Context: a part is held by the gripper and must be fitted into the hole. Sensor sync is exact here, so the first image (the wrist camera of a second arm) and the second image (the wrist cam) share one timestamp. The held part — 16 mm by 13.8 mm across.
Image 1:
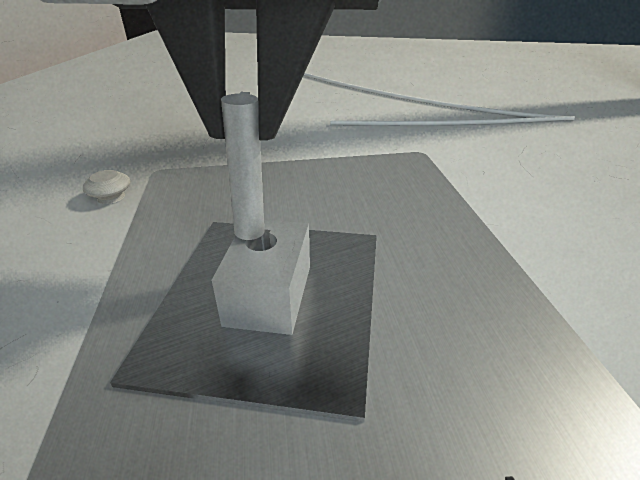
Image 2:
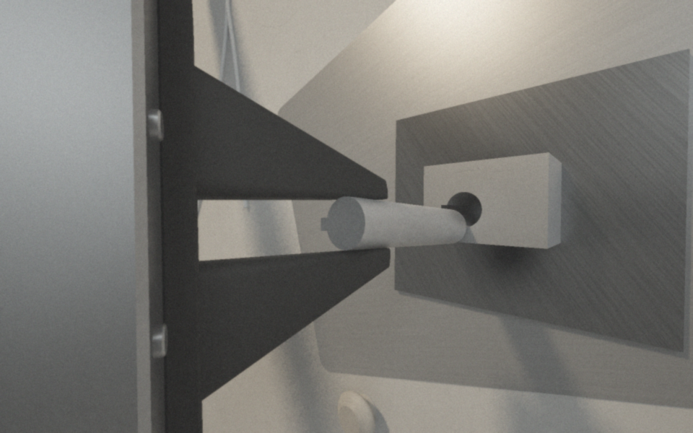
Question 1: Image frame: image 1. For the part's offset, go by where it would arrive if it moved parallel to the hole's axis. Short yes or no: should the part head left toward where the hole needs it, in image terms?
No

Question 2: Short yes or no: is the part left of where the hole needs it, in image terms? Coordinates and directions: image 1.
Yes

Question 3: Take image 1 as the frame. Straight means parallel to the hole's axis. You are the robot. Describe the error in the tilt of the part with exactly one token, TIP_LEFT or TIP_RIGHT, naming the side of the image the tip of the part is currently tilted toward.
TIP_LEFT

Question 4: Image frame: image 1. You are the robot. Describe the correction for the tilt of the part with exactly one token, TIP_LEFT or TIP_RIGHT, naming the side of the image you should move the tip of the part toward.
TIP_RIGHT

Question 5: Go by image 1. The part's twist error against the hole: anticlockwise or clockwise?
The twist error is anticlockwise.

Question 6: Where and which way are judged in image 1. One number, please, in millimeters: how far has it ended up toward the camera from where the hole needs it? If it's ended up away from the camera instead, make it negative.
-7 mm

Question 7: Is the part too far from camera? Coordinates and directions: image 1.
Yes
